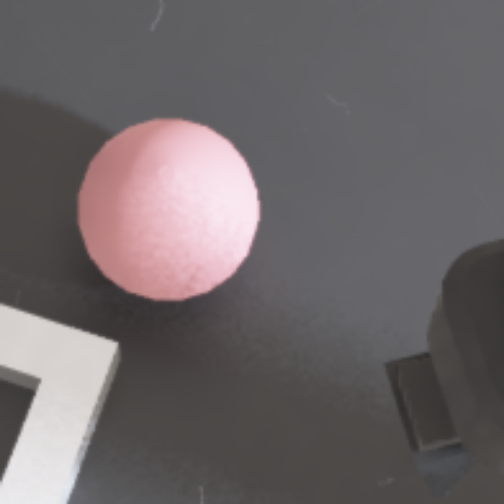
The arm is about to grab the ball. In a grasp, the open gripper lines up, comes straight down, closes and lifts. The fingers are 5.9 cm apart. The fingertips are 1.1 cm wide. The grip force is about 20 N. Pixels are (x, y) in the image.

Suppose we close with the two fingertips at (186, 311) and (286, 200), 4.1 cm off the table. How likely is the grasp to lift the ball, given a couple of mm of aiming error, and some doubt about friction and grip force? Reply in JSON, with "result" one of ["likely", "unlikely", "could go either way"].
{"result": "unlikely"}
